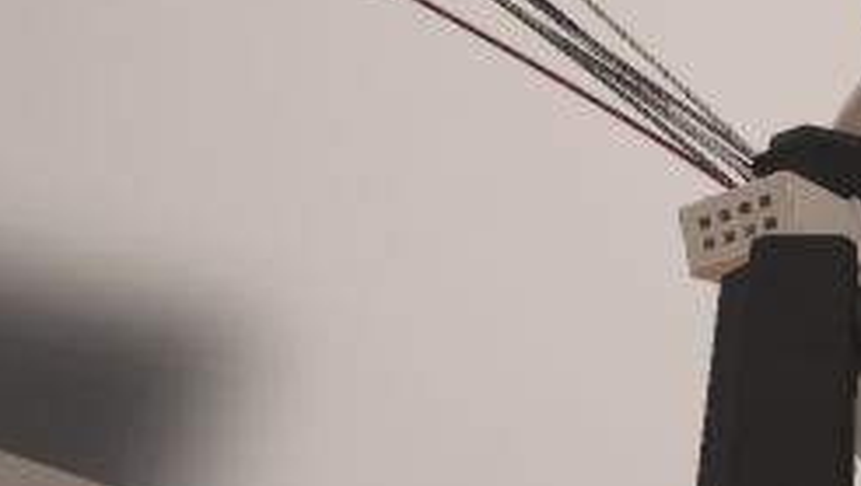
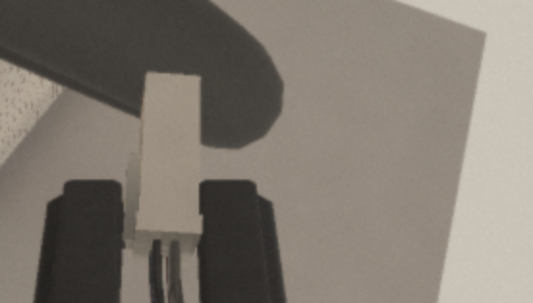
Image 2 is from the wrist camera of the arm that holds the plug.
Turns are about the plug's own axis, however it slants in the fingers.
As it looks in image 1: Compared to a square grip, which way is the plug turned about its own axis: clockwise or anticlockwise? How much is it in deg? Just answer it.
4.6° anticlockwise

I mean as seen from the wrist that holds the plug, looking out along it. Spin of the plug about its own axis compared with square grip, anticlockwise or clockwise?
Clockwise

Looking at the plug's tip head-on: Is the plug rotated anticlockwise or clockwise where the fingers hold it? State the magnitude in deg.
4.6° anticlockwise
